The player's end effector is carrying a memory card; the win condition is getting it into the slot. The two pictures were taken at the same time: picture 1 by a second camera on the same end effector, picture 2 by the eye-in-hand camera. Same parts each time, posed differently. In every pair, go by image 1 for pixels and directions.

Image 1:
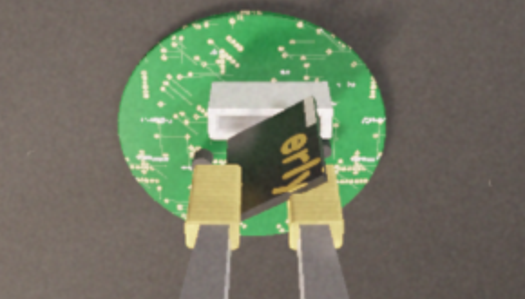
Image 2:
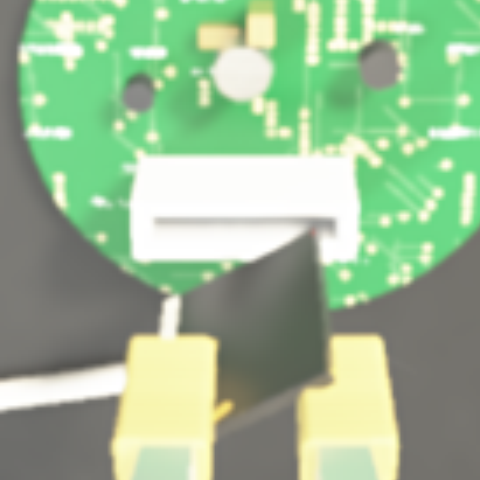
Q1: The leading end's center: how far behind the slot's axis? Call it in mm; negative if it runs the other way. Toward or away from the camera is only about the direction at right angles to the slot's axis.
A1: -3.9
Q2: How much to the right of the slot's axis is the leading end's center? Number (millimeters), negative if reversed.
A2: 0.3
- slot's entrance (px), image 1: (270, 124)

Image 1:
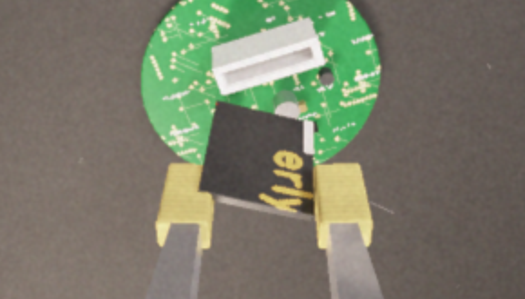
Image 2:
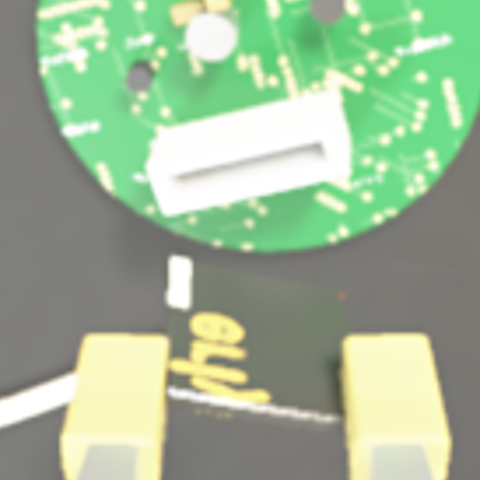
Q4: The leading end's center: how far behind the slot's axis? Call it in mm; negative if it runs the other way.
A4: -3.2
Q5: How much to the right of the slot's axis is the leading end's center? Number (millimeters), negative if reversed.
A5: -3.4
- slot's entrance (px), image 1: (269, 66)

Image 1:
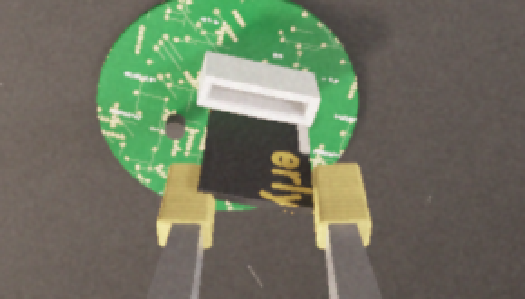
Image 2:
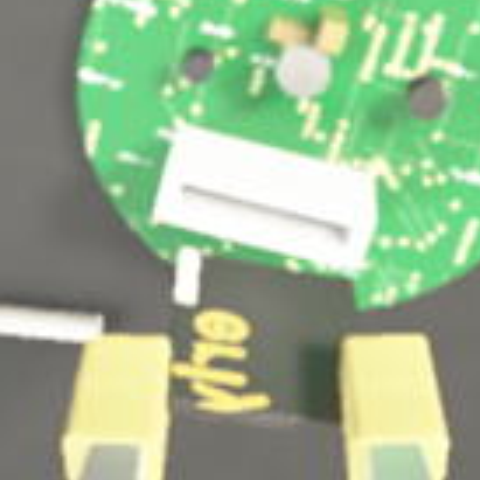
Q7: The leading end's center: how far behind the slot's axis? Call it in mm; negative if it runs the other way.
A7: -1.8
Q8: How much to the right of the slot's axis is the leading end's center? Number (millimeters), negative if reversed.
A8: -0.7
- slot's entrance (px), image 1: (259, 102)

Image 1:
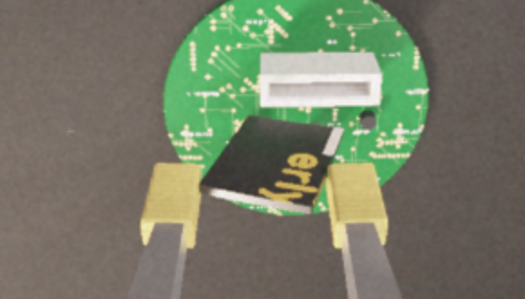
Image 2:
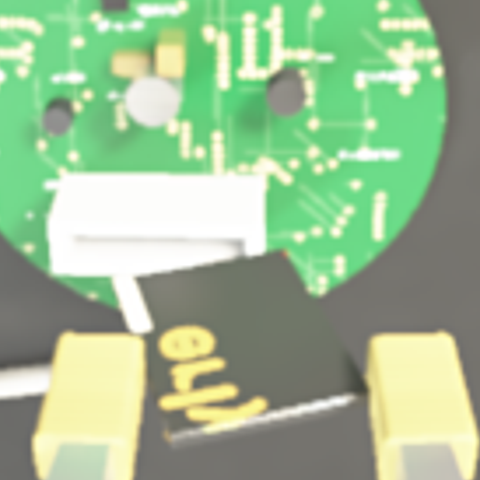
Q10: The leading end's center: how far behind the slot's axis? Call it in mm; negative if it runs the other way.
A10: 3.2
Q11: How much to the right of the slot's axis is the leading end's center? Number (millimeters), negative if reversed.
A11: -7.4
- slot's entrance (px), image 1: (320, 90)

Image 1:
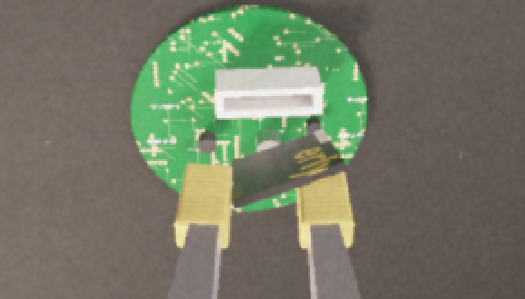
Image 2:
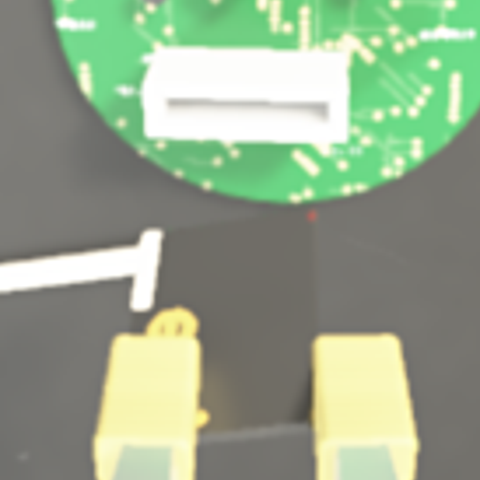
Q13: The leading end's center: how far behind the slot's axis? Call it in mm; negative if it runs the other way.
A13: -2.8
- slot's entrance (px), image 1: (269, 103)

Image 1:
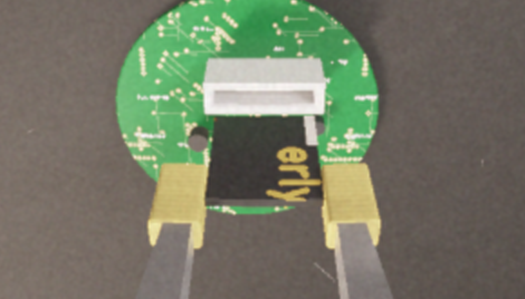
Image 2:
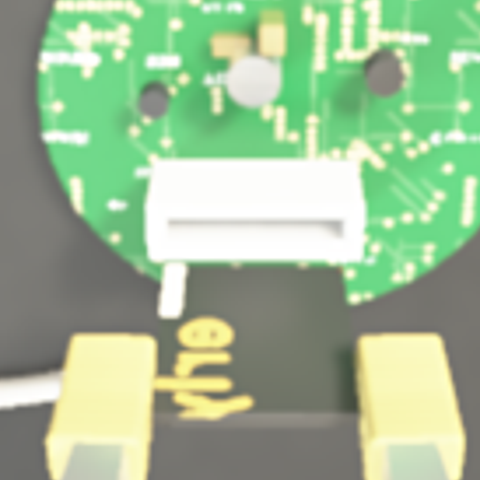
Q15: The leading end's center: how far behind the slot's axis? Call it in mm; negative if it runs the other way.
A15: 0.0
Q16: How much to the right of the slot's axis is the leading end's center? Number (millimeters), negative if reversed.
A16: 0.0
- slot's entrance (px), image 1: (264, 98)
